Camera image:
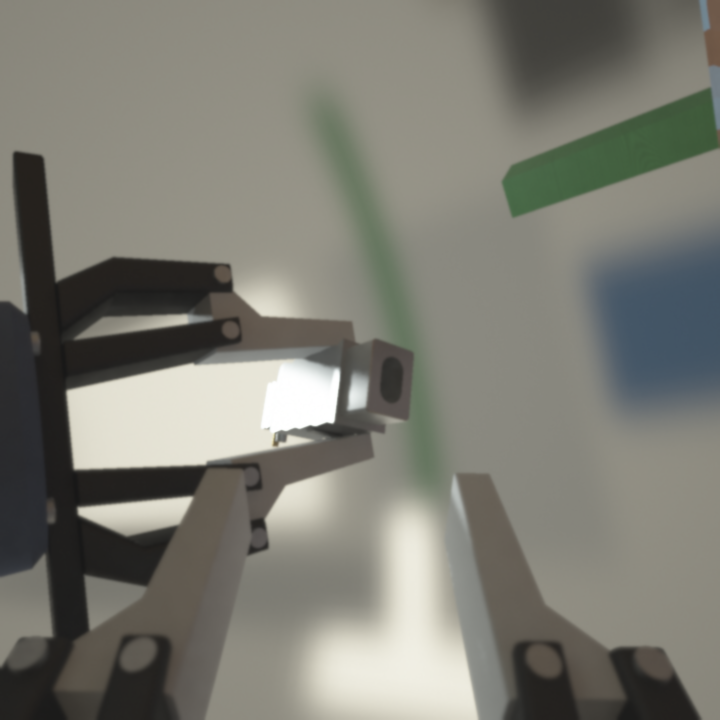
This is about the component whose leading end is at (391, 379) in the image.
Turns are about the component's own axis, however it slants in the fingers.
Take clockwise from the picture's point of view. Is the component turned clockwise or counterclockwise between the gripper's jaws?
Clockwise
